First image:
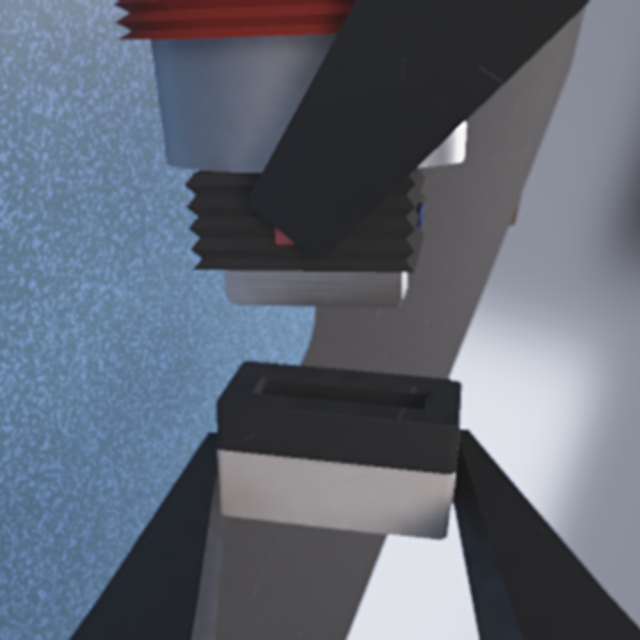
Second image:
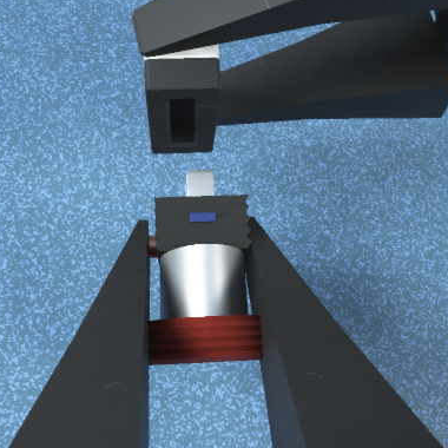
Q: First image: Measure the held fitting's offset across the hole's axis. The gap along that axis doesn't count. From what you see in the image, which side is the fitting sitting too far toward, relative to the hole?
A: The left
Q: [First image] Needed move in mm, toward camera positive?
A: -3.1 mm
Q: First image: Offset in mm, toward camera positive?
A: 3.1 mm
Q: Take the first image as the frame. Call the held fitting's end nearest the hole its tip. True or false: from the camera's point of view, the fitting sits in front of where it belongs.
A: True
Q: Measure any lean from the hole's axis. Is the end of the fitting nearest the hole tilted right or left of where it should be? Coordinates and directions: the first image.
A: right
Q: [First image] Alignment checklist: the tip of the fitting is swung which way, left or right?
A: right
